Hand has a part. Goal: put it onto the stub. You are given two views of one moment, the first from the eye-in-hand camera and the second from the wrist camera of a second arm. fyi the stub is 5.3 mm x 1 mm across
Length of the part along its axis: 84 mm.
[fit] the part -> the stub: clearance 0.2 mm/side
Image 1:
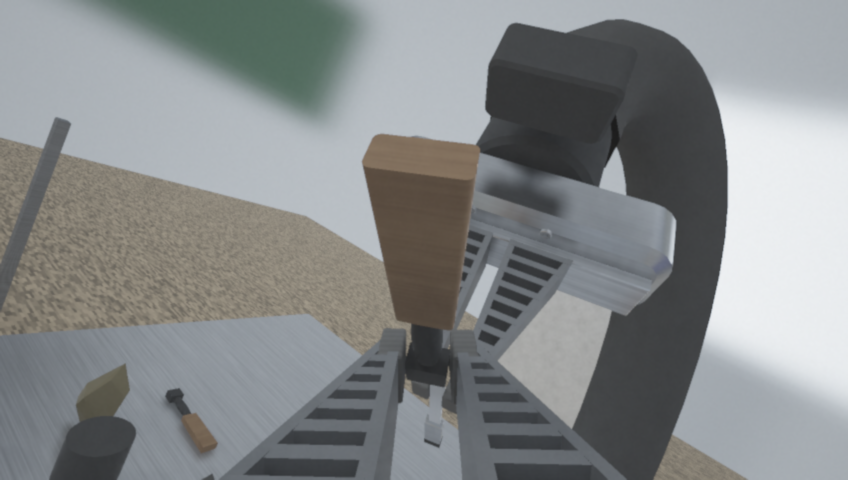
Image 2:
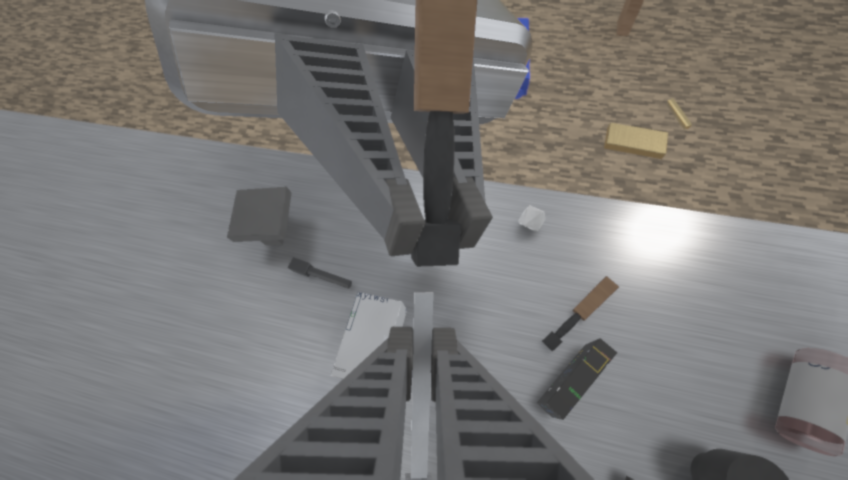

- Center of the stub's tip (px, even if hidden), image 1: [438, 376]
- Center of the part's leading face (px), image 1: [428, 371]
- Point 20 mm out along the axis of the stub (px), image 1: [440, 353]
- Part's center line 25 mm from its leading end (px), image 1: [427, 339]
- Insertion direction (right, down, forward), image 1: [0.00, 0.61, 0.79]
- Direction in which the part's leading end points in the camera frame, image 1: [0.02, 0.61, 0.79]
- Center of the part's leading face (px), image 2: [434, 261]
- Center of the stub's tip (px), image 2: [423, 293]
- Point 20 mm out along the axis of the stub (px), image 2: [425, 222]
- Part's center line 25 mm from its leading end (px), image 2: [438, 171]
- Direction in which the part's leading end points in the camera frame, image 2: [-0.04, 0.97, 0.25]
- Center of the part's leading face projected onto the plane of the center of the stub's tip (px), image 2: [433, 289]
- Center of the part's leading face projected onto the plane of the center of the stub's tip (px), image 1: [427, 379]
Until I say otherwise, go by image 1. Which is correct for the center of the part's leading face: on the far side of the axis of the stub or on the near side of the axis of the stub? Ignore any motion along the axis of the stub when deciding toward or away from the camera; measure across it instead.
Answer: Near side
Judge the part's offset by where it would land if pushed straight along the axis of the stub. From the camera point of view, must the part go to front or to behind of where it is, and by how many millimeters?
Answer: To behind, 1.3 mm
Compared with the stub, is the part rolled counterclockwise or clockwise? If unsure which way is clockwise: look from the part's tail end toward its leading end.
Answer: Counterclockwise
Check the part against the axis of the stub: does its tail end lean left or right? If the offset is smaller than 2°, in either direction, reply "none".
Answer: none
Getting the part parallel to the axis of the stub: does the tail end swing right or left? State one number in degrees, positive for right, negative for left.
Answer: 1
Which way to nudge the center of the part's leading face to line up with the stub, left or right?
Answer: Right
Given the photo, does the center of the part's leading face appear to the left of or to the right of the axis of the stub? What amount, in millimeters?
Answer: Left, 3.4 mm
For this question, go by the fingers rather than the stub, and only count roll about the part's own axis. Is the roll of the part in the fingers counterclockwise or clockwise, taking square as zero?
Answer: Clockwise
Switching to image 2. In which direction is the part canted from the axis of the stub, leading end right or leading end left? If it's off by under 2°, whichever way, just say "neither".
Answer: neither
